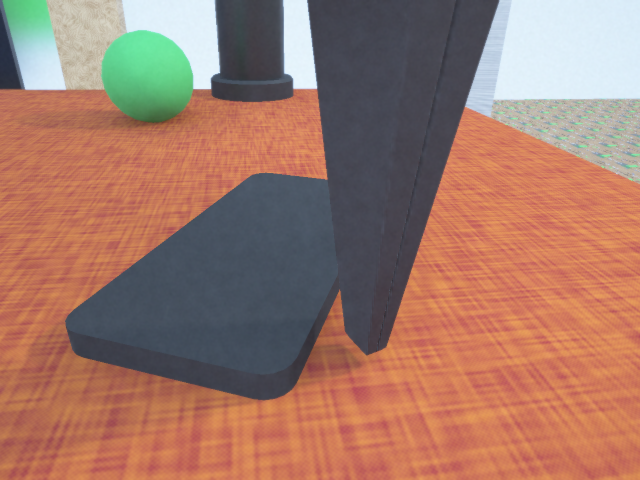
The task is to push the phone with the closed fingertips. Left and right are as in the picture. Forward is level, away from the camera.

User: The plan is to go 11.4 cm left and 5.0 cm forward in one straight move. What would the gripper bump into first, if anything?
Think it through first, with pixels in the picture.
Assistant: Path of the gripper's tip: [364, 343] to [48, 250]
Height above the table: 0.4 cm to 0.4 cm
After 0.9 cm, a finger hits the phone at [316, 315].
Answer: The phone
